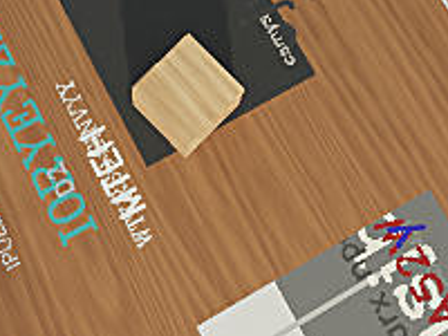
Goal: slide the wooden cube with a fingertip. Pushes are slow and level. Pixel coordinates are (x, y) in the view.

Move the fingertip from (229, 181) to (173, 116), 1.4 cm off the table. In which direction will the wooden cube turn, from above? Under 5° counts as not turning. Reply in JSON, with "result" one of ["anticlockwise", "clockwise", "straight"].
{"result": "clockwise"}
